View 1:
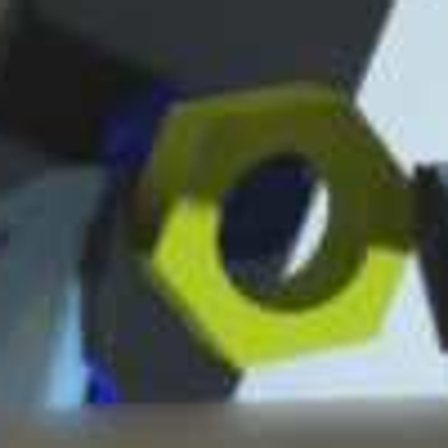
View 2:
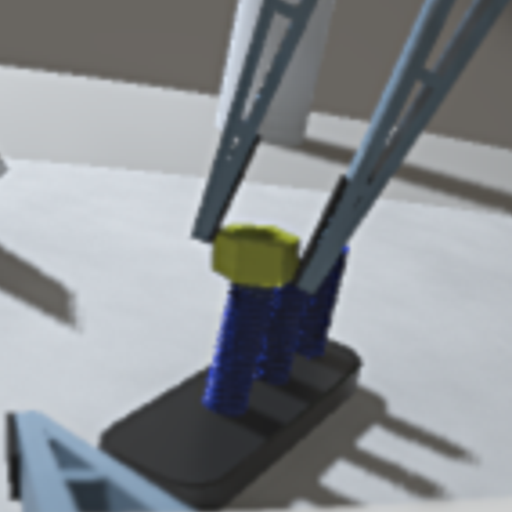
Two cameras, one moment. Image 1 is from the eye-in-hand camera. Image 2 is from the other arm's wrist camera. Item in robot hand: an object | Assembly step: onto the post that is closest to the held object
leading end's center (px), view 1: (252, 210)
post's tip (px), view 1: (242, 195)
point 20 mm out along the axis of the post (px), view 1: (302, 232)
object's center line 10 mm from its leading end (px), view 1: (294, 231)
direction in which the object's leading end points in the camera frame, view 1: [-0.45, -0.09, 0.89]
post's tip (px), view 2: (252, 283)
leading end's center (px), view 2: (253, 273)
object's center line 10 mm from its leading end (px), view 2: (257, 235)
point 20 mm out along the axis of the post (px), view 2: (268, 208)
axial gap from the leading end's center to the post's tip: 2.5 mm
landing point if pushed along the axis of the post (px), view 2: (251, 282)
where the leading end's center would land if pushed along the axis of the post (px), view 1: (246, 206)
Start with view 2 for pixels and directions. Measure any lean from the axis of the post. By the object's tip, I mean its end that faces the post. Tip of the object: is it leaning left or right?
Right.
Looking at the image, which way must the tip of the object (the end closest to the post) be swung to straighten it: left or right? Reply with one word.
left
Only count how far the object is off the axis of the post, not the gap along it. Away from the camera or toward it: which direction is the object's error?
Away from the camera.
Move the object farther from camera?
No
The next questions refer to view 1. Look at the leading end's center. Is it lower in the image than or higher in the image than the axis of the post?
lower
